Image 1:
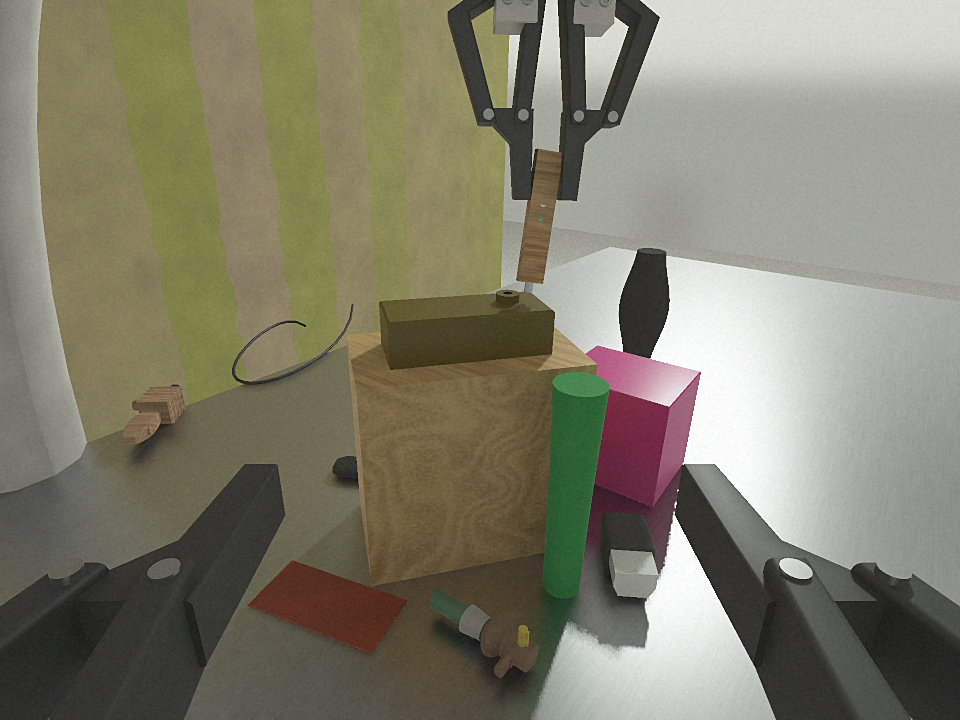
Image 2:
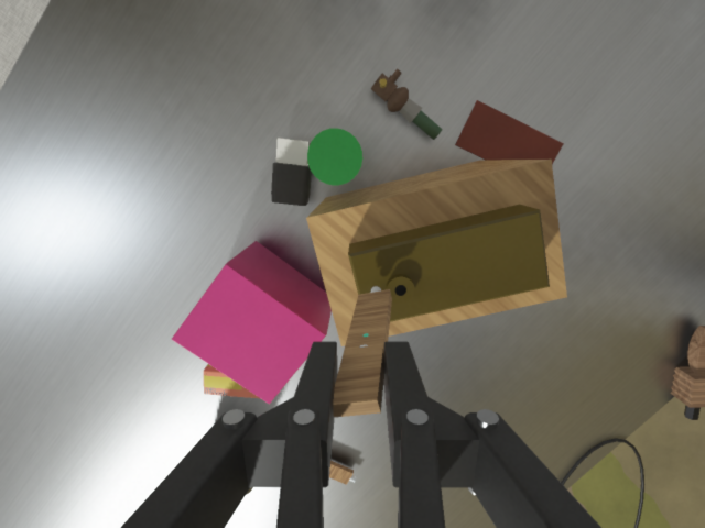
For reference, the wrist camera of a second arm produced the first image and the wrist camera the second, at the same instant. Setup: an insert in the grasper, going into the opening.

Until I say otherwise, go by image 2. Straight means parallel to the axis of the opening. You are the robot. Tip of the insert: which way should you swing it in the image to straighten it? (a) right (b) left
b
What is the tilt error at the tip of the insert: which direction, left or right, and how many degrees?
Right, 9°
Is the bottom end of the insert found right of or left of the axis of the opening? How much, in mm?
Left, 9.6 mm
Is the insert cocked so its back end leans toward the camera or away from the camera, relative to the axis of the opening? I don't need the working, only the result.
Away
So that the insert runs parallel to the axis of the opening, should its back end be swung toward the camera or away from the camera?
Toward
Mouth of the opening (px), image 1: [507, 293]
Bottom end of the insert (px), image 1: [528, 292]
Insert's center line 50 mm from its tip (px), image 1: [544, 184]
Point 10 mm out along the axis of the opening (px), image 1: [508, 272]
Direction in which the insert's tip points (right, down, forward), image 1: [-0.13, 0.96, 0.23]
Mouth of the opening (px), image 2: [400, 290]
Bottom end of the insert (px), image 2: [376, 290]
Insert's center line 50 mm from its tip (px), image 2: [361, 371]
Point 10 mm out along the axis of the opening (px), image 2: [403, 298]
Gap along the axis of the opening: 0.6 mm
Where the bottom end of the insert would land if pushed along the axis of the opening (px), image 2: [376, 290]
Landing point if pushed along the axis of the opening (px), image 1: [528, 293]
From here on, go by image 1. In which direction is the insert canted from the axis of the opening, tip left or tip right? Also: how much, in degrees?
Left, 6°
